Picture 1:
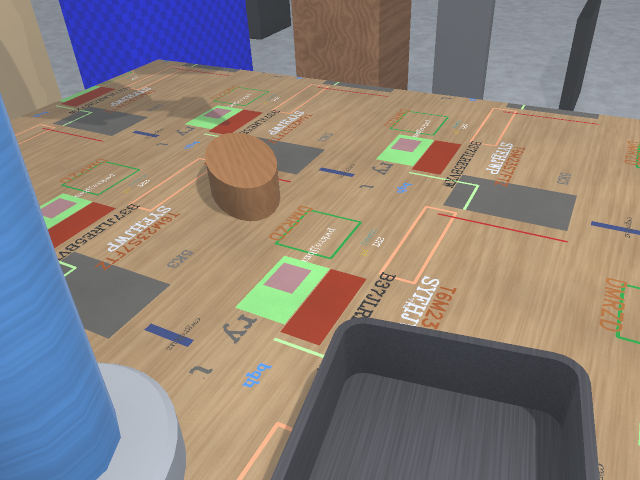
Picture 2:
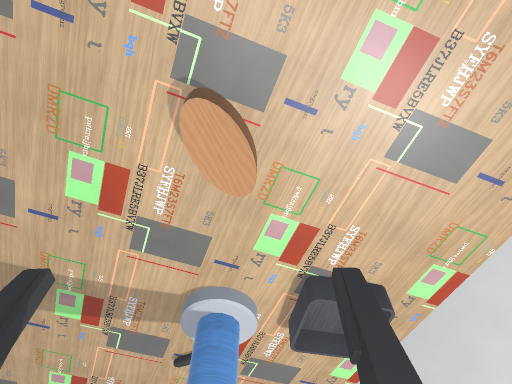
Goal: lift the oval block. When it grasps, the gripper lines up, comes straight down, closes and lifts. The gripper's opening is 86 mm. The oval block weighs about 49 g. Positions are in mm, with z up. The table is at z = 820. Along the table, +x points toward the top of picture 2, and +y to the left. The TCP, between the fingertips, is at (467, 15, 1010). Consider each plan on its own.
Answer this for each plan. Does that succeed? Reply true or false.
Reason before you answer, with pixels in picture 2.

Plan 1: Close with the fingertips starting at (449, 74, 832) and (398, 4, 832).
Open fingertips: (155, 115) and (246, 173)
Their height above the table: 12 mm
Way in: a finger hits the oval block at (246, 183).
Answer: false

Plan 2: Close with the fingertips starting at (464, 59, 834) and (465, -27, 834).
Open fingertips: (171, 96) and (287, 95)
Their height above the table: 14 mm
Way in: clear.
The fingers overlap it by 11 mm from their tips.
They meet a corner or a slope.
That's too steep for friction to hold.
Answer: false

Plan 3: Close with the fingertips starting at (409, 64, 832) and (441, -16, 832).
Open fingertips: (175, 161) and (271, 126)
Their height above the table: 12 mm
Way in: clear.
The fingers overlap it by 12 mm from their tips.
Width at the pads: 46 mm
Once gripped, the pads press on it head-on.
Weight: about 49 g
Center of mass: (221, 144), 2 mm horizontally from the middle of where it's gripped
The pads can hold that.
Answer: true

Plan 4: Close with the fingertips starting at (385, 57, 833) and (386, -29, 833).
Open fingertips: (186, 187) and (285, 186)
Their height above the table: 13 mm
Way in: clear.
The fingers overlap it by 11 mm from their tips.
They meet a corner or a slope.
That's too steep for friction to hold.
Answer: false

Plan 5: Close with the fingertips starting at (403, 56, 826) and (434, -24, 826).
Open fingertips: (187, 164) and (281, 130)
Their height above the table: 6 mm
Way in: clear.
The fingers overlap it by 19 mm from their tips.
Width at the pads: 46 mm
Once gripped, the pads press on it about 5° from head-on.
Weight: about 49 g
Center of mass: (221, 144), 9 mm horizontally from the middle of where it's gripped
The pads can hold that.
Answer: true

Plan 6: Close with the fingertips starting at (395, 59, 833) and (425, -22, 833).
Open fingertips: (182, 176) and (278, 144)
Their height above the table: 13 mm
Way in: clear.
The fingers overlap it by 11 mm from their tips.
Width at the pads: 44 mm
Once gripped, the pads press on it about 10° from head-on.
Weight: about 49 g
Center of mass: (221, 144), 15 mm horizontally from the middle of where it's gripped
The pads can hold that.
Answer: true
